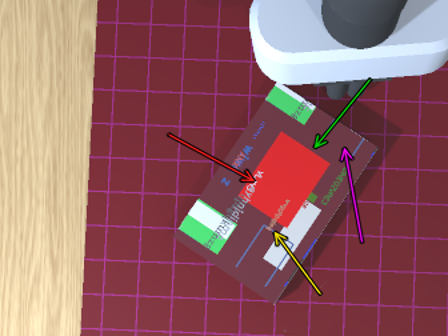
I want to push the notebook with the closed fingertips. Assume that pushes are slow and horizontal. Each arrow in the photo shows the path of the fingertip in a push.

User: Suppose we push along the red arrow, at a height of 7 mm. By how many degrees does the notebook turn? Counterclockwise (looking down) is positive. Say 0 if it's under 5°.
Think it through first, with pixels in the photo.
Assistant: The push goes from (169, 134) to (253, 180).
In the photo, it goes mostly right.
The center of mass is at (275, 193).
The push's line passes through the center of mass.
Pushing right, through the center of mass, slides it with almost no turn.
Answer: 0
